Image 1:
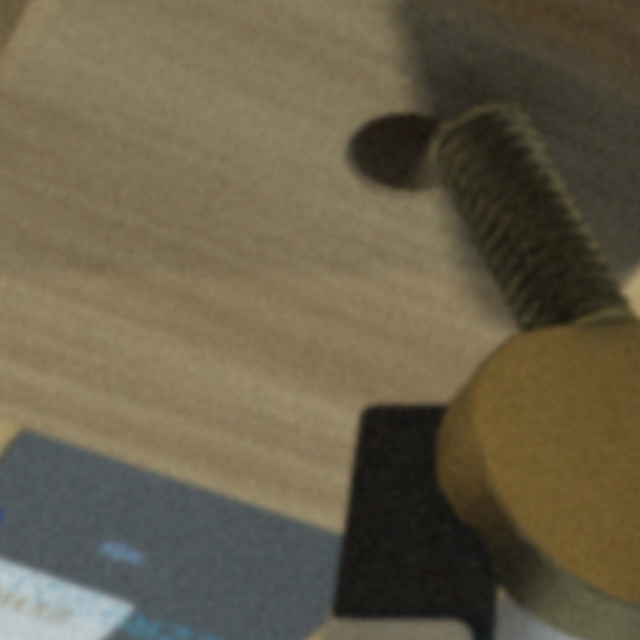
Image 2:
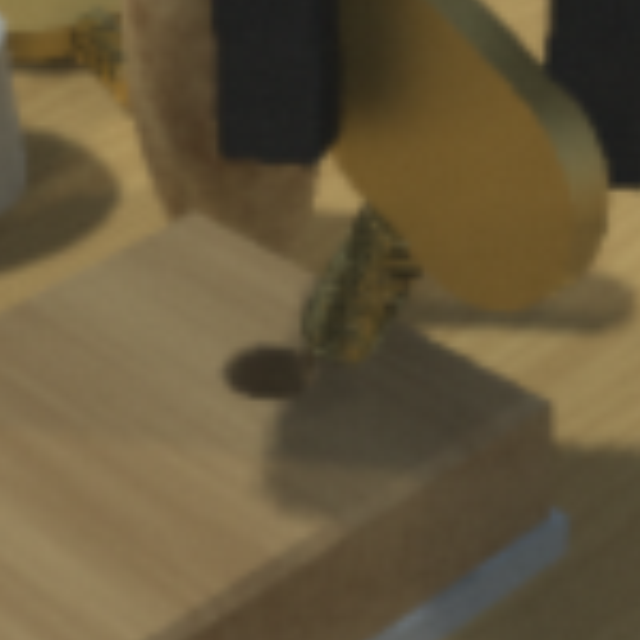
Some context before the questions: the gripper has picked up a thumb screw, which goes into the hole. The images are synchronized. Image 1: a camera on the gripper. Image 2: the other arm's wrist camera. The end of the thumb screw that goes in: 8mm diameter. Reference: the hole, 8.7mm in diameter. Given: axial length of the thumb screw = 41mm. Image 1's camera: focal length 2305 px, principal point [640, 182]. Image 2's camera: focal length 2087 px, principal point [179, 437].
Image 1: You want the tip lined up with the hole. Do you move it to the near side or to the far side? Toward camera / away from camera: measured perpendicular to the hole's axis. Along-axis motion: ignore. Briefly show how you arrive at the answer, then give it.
Image 1: tip at [477, 134], hole at [408, 157]
Image 2: tip at [336, 332], hole at [271, 369]
Let g be the gap along the axis, d the offset away from image 1's camera, and s the offset to the right in image 1
s ≈ 4.9 mm
In image 1 it looks -2.1 mm out along the axis: 0.73 g + 0.68 d - 0.01 s = -2.1
In image 2 it looks 3.0 mm out along the axis: 0.81 g - 0.53 d - 0.25 s = 3.0
Solving: g = 1.9 mm, d = -5.1 mm
=> far side
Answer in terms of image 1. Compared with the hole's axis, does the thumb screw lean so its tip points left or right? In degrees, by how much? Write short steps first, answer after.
Tip at [477, 134]
20 mm back along its center line: [595, 356]
If it were straight, that would be at [462, 349]
The difference has a component of 135.1 px right
At about 14.63 px/mm, that's 135.1 / 14.63 = 9.2 mm
Its tail end leans asin(9.2 / 20) = 27° that way, so its tip points left
=> left, 27°
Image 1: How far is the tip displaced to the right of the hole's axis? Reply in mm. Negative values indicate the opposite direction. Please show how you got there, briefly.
Tip at [477, 134], hole at [408, 157]
Gap along the axis ≈ 1.9 mm
Pushed straight in, it lands at [478, 115]
Its miss has a component of 65.9 px right
Scale that way ≈ 13.47 px/mm
Offset = 65.9 / 13.47 = 4.9 mm
=> 4.9
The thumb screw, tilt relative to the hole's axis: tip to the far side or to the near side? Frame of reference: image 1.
near side
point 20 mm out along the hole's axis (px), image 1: [389, 367]
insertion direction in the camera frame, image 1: [0.00, -0.74, 0.68]
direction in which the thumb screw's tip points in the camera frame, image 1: [-0.44, -0.78, 0.45]
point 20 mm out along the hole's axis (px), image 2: [255, 192]
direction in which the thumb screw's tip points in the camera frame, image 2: [-0.27, 0.52, 0.81]
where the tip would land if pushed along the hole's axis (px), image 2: [337, 348]
